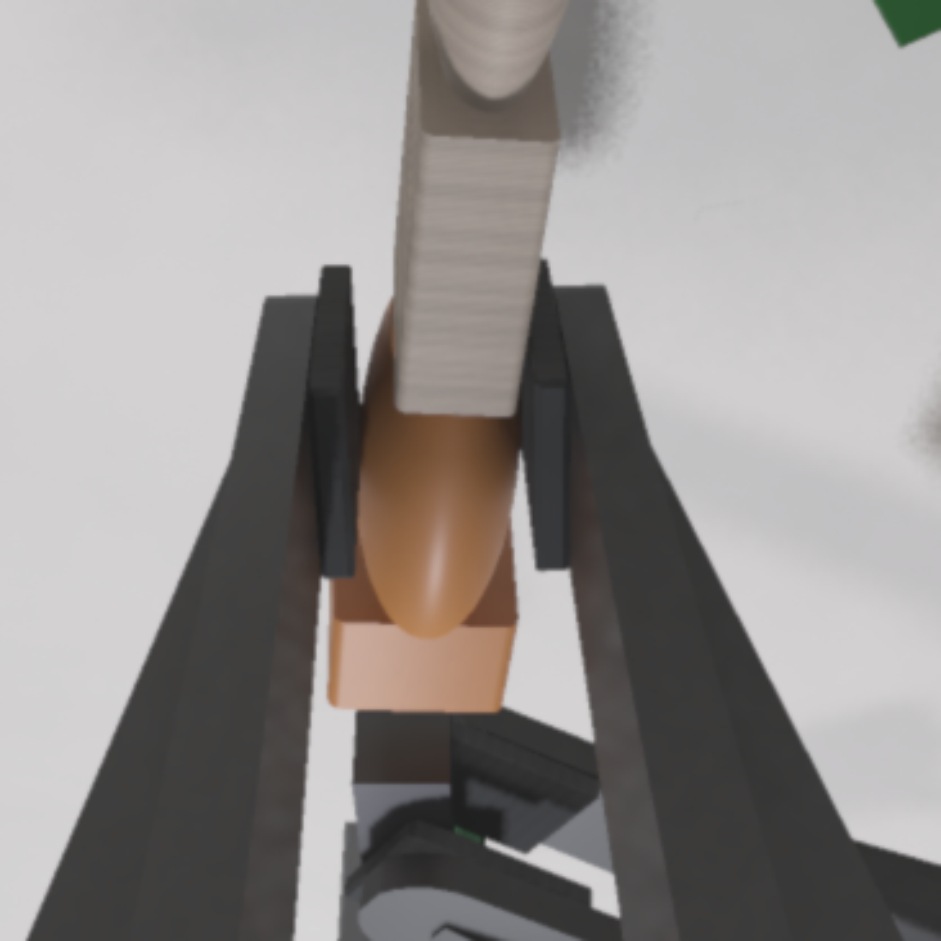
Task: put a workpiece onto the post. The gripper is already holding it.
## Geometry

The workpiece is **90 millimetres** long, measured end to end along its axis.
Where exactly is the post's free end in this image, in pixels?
(401, 741)

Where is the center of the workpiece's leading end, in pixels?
(413, 642)

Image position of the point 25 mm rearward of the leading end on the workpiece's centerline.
(436, 452)

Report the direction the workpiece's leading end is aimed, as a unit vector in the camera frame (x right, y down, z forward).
[-0.09, 0.71, 0.70]

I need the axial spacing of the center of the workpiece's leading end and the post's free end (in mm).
16.5 mm

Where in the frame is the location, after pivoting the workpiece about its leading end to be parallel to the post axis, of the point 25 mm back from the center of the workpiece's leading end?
(402, 468)

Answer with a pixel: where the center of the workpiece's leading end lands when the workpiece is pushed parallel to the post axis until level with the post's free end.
(419, 735)

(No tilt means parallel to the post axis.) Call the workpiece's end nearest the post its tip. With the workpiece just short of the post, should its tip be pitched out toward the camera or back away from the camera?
Back away from the camera

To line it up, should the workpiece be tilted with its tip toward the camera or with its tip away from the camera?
Tilt it 4° with its tip away from the camera.

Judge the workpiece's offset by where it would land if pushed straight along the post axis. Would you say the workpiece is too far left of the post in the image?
No

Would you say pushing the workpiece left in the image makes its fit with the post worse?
No

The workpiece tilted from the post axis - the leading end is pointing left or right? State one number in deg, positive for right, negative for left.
-7

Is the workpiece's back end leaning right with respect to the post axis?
yes

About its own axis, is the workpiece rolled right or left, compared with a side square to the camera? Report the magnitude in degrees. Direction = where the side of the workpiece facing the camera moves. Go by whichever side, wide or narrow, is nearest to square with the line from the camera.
right, 7°

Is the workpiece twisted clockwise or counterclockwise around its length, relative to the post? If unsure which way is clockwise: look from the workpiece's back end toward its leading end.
counterclockwise

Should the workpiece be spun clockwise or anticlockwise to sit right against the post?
clockwise

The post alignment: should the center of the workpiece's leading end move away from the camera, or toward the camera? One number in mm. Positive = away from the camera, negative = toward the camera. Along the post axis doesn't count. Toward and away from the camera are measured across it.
-0.6
